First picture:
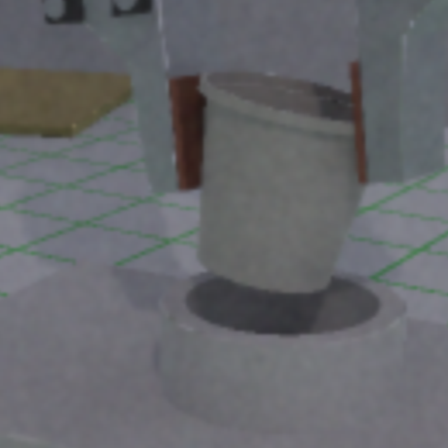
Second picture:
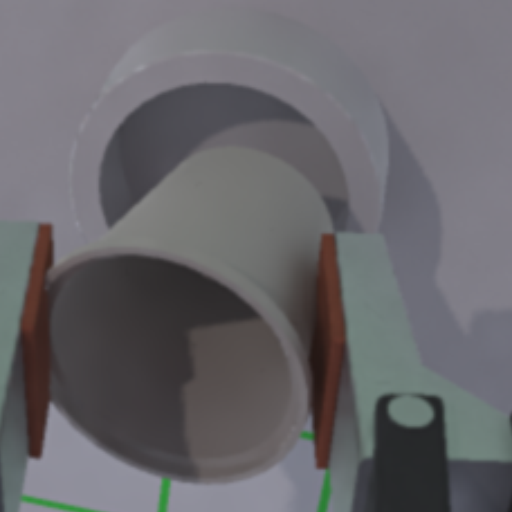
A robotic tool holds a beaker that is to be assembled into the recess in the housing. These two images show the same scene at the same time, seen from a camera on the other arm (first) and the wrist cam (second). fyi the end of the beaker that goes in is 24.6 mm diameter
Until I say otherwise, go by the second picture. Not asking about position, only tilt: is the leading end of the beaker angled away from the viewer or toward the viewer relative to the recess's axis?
Toward

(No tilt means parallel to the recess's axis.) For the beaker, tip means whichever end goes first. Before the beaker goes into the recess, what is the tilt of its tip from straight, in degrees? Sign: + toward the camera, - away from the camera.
+7.3°

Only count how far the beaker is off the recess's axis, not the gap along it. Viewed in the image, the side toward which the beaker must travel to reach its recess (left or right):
Left

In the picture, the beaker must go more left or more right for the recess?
More left

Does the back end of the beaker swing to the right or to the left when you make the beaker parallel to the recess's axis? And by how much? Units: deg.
7.9 deg right

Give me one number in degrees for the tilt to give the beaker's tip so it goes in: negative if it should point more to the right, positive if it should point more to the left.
+7.9°
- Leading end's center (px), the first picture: [262, 268]
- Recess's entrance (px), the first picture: [282, 300]
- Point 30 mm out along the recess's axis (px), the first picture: [286, 139]
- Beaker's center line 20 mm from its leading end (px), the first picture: [286, 163]
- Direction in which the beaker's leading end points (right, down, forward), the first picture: [-0.19, 0.93, 0.32]
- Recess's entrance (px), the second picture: [221, 199]
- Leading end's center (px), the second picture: [246, 224]
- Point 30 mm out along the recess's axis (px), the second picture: [181, 316]
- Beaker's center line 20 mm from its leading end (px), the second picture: [196, 310]
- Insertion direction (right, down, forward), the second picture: [0.19, -0.50, 0.84]
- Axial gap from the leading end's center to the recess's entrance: 5.4 mm
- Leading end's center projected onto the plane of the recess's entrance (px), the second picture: [251, 205]
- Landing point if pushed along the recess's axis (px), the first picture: [262, 296]

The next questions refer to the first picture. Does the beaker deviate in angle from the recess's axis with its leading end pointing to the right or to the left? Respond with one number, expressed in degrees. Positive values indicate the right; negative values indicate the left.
-10.7

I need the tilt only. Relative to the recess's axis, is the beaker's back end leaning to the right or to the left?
Right
